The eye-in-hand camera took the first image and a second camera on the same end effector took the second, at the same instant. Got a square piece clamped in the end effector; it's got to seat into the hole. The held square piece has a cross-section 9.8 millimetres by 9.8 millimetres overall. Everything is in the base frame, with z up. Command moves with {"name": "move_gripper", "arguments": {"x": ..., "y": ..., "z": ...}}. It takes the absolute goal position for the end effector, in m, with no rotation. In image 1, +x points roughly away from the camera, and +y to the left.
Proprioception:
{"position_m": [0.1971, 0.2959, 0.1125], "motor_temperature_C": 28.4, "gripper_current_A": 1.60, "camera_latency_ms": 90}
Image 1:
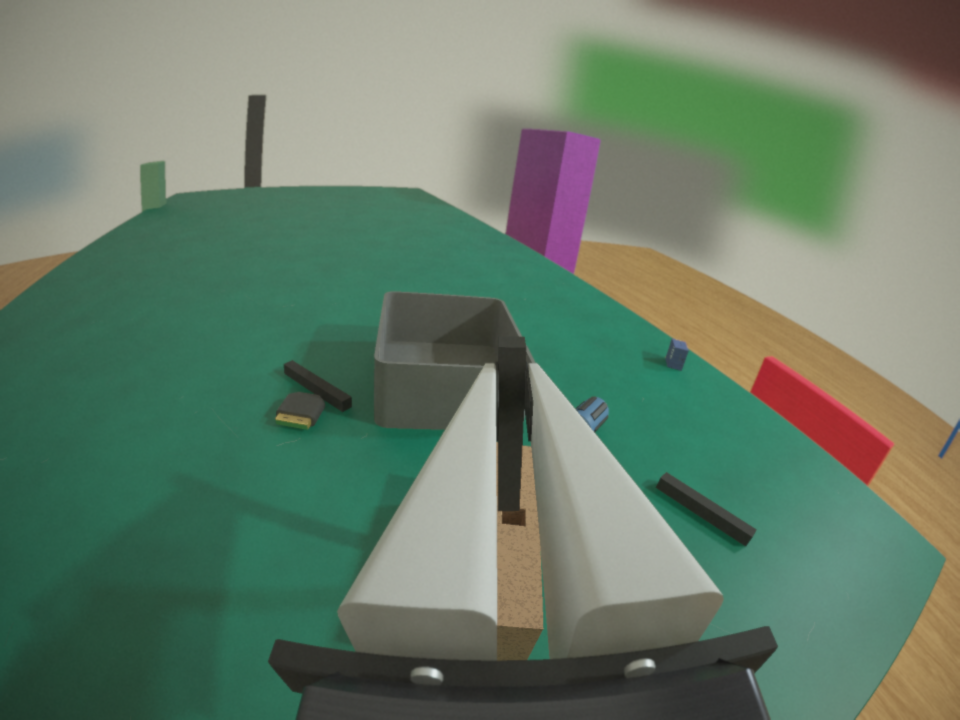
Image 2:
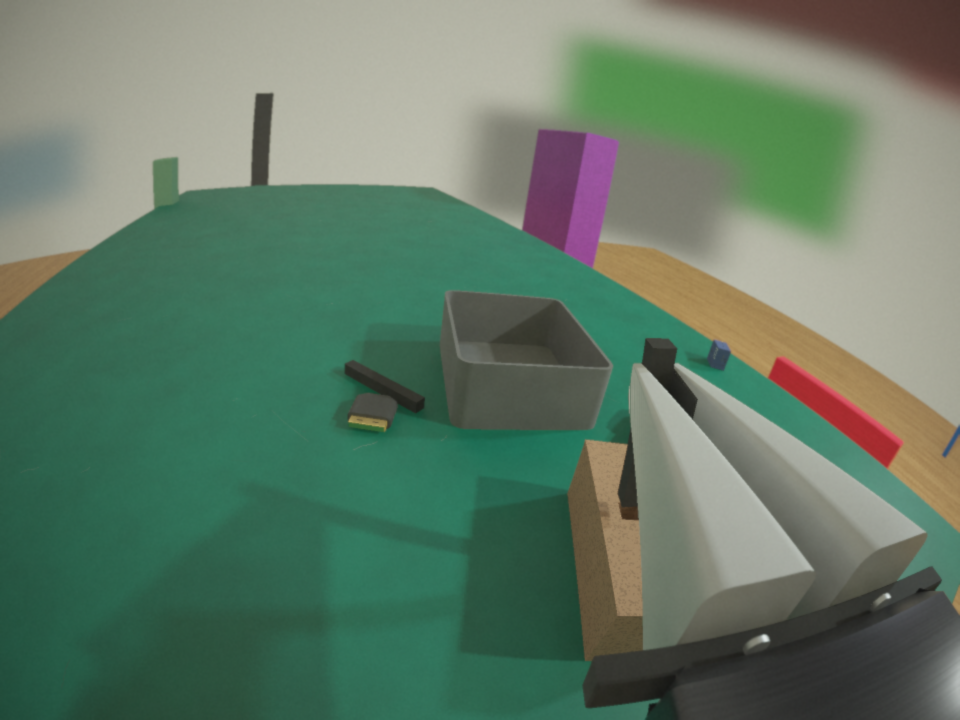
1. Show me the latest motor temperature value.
28.4 C
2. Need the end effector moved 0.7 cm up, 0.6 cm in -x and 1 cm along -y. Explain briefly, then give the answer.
Now at [0.1971, 0.2959, 0.1125]
Move by [-0.0060, -0.0100, 0.0070]
x: 0.1971 - 0.0060 = 0.1911
y: 0.2959 - 0.0100 = 0.2859
z: 0.1125 + 0.0070 = 0.1195
Answer: {"name": "move_gripper", "arguments": {"x": 0.1911, "y": 0.2859, "z": 0.1195}}
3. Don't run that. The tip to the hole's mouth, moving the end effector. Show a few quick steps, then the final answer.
Now at [0.1971, 0.2959, 0.1125]
Move by [0.0009, -0.0039, -0.0085]
x: 0.1971 + 0.0009 = 0.1980
y: 0.2959 - 0.0039 = 0.2920
z: 0.1125 - 0.0085 = 0.1040
Answer: {"name": "move_gripper", "arguments": {"x": 0.1980, "y": 0.2920, "z": 0.1040}}
